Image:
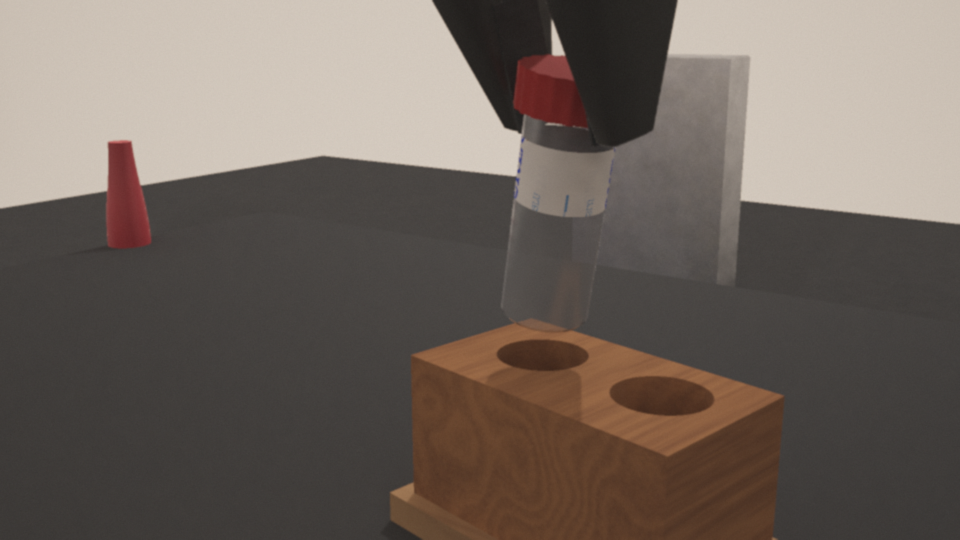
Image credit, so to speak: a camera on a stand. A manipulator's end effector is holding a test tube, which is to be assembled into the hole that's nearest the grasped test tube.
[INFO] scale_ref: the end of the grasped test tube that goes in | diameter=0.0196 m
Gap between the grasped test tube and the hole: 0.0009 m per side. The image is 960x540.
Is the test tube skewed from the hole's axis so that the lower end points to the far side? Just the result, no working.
Yes
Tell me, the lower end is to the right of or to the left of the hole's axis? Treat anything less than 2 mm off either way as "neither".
neither
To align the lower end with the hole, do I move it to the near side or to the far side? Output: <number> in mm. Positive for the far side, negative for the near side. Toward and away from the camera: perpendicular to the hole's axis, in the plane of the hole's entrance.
4
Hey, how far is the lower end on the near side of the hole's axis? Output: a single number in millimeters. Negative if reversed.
4
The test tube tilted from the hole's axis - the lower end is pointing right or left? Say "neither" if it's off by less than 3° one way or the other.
Left
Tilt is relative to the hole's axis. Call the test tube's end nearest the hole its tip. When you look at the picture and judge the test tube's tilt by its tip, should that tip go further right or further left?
The tip should go further right.
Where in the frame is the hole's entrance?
(542, 354)
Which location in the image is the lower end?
(543, 314)
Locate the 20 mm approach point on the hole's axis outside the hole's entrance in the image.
(543, 271)
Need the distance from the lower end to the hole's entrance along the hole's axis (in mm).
11 mm
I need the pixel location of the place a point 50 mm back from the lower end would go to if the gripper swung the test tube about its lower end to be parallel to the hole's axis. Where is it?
(547, 89)
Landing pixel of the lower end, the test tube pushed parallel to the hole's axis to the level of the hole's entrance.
(543, 360)
